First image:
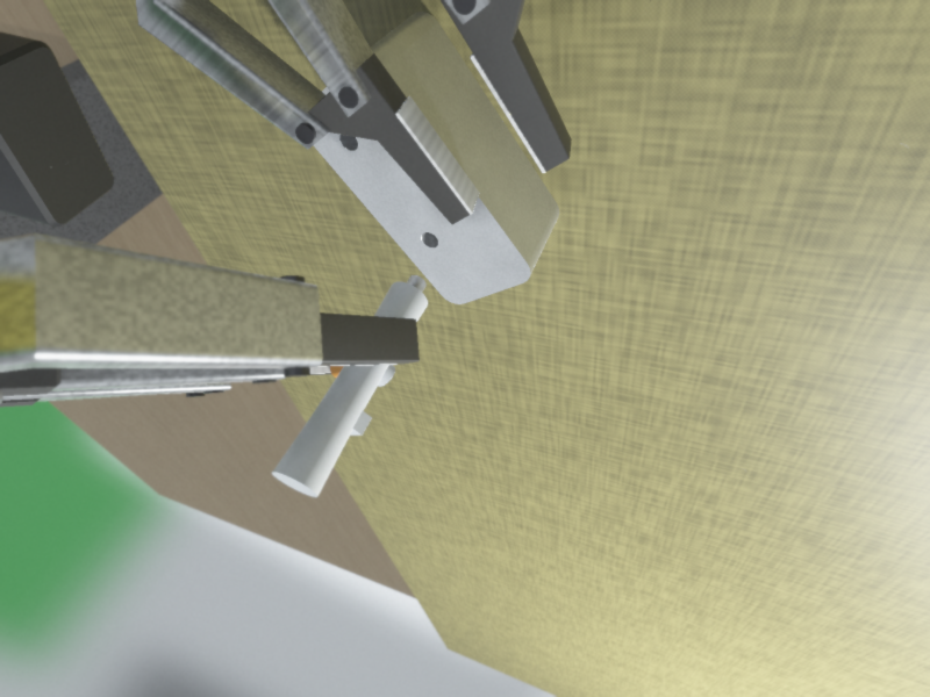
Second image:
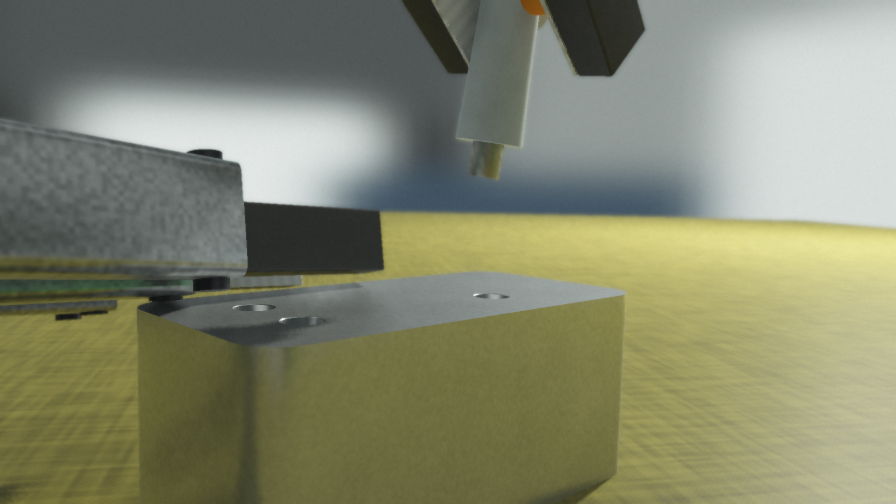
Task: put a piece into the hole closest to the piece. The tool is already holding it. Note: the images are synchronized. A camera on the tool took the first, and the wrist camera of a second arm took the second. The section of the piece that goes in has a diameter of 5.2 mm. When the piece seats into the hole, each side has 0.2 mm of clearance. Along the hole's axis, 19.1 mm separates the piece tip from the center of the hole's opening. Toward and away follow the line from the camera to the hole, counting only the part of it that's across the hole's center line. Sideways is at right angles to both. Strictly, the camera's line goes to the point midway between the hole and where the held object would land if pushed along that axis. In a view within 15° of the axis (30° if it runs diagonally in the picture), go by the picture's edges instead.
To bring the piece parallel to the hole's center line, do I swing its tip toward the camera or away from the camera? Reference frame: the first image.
away
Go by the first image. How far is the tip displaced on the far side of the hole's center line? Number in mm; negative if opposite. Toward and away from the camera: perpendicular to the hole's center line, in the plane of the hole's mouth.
-3.7
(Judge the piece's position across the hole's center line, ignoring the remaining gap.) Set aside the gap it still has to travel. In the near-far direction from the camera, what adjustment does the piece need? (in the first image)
Move it farther from the camera.
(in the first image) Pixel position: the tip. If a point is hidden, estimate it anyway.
(418, 281)
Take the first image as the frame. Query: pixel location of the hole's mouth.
(429, 240)
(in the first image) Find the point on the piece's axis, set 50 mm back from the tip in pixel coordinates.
(325, 434)
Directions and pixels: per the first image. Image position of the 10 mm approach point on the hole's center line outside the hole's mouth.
(415, 260)
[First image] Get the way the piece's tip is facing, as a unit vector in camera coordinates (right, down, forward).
[0.39, -0.78, 0.49]
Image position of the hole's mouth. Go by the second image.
(491, 296)
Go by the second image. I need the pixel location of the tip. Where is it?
(483, 177)
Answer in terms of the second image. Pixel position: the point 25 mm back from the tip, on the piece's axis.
(507, 24)
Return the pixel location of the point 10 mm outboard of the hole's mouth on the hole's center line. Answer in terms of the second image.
(493, 234)
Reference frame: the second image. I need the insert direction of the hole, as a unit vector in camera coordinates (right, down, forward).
[-0.03, 1.00, 0.10]
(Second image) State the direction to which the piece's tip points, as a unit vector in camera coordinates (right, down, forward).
[-0.15, 0.98, 0.10]
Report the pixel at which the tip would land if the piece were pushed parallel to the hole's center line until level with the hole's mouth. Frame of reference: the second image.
(479, 291)
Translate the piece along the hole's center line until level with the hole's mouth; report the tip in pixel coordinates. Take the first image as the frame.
(445, 240)
